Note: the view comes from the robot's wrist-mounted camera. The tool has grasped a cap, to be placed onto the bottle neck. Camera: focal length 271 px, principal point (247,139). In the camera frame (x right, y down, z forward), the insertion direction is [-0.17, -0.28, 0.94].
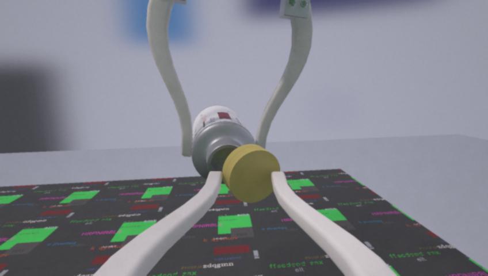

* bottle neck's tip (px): (227,163)
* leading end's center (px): (247,169)
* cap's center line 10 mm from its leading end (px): (254,175)
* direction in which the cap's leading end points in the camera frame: [-0.41, -0.28, 0.87]
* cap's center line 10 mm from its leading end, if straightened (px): (250,175)
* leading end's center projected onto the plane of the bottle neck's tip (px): (243,160)
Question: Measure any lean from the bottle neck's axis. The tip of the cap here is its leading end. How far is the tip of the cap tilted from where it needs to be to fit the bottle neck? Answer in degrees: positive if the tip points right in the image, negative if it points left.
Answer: -13.4°
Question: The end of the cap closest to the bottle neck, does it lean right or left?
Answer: It leans left.
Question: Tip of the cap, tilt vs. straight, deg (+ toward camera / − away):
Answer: 5.4°
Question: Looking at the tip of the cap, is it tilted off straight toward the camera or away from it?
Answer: Toward
